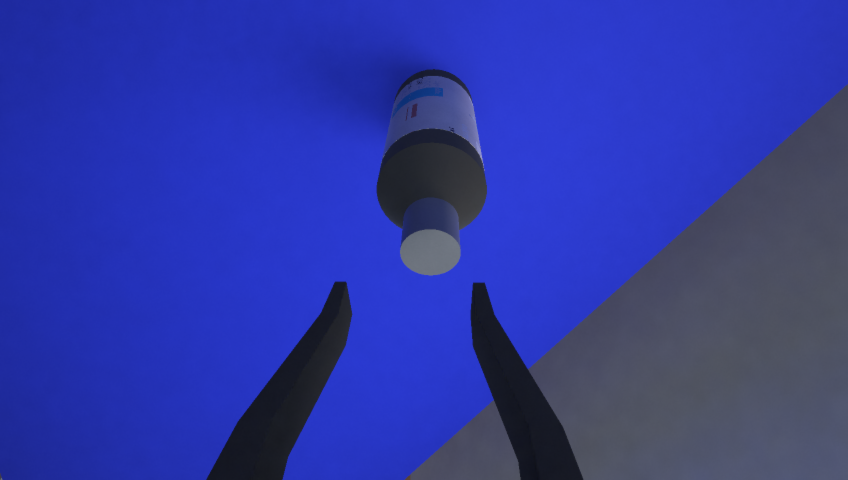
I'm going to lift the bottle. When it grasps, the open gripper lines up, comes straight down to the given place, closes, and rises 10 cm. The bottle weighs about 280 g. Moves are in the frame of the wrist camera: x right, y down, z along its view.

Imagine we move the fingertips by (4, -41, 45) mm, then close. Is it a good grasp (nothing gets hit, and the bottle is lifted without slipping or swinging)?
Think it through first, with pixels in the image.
Open fingertips: (374, 203) and (470, 203)
Their height above the table: 145 mm
Way in: clear.
The fingers overlap it by 25 mm from their tips.
Width at the pads: 27 mm
Once gripped, the pads press on it about 5° from head-on.
Weight: about 280 g
Center of mass: (432, 152), 9 mm horizontally from the middle of where it's gripped
The pads can hold that.
Answer: Yes

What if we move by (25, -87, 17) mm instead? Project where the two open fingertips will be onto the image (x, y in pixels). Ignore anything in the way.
(414, 89) and (524, 88)

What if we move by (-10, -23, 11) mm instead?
(329, 238) and (442, 238)

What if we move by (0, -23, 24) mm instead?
(358, 239) and (465, 239)

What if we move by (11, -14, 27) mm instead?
(385, 259) and (490, 259)
